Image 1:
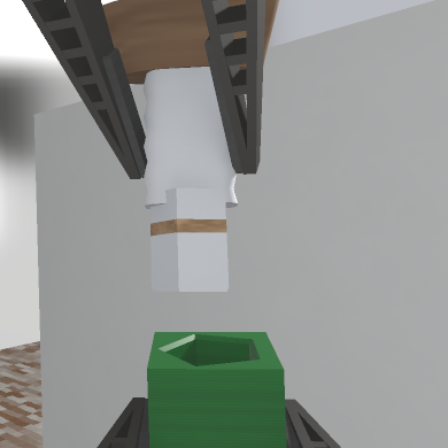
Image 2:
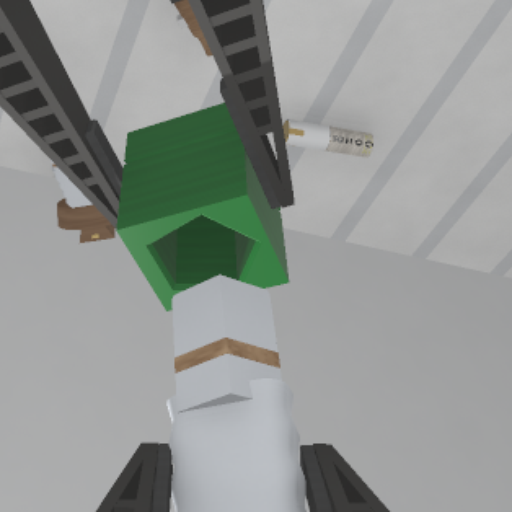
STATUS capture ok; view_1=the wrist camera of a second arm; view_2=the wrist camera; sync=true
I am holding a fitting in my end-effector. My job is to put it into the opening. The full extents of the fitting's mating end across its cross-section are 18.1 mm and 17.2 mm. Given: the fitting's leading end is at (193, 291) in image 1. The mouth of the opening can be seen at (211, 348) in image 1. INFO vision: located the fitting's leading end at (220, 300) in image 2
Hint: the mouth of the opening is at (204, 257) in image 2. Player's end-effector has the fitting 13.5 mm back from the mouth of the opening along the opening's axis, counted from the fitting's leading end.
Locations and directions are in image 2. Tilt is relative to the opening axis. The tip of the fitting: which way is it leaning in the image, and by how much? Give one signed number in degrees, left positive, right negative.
3°

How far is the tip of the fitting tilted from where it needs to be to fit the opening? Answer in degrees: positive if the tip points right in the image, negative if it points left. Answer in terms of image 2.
-3°

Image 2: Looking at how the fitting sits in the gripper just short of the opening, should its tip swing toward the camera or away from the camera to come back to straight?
Its tip should swing 10° away from the camera.

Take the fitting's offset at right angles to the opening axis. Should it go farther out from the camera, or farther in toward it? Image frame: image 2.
Farther out from the camera, 3 mm.
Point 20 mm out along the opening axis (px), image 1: (208, 261)
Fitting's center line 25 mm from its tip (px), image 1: (190, 182)
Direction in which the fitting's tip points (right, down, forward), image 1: [0.01, 0.98, -0.19]
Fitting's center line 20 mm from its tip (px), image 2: (230, 403)
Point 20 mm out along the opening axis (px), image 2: (204, 337)
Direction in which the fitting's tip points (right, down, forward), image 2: [0.00, -0.73, 0.68]
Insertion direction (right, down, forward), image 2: [0.07, -0.60, 0.79]
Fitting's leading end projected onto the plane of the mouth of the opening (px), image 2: (219, 247)
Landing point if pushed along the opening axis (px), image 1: (195, 350)
